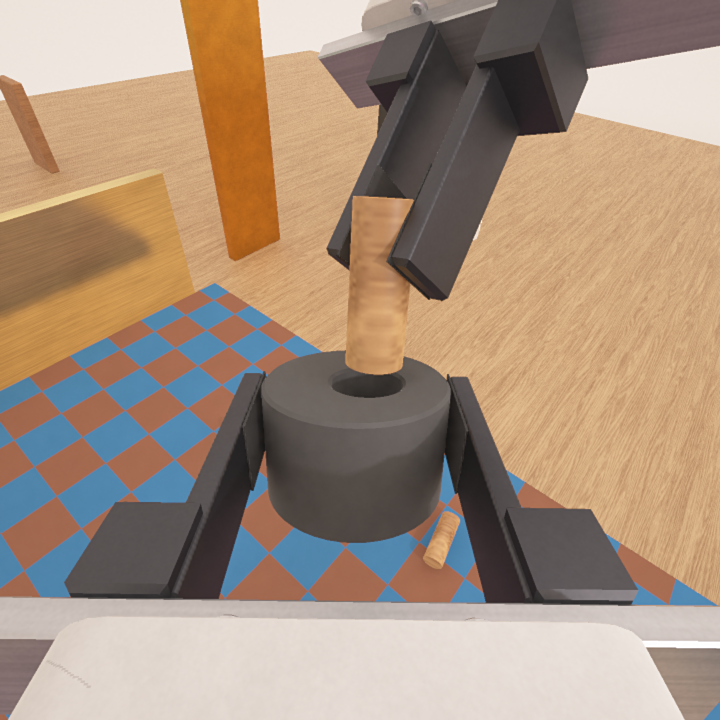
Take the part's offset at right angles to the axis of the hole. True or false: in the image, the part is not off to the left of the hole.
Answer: True
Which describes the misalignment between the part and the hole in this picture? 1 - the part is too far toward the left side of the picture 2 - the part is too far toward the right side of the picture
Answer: 2
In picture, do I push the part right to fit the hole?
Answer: No
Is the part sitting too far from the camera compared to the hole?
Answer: Yes
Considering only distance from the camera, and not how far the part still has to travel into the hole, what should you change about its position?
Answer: Move it closer to the camera
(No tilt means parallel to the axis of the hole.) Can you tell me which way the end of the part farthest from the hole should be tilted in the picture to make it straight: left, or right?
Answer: Left
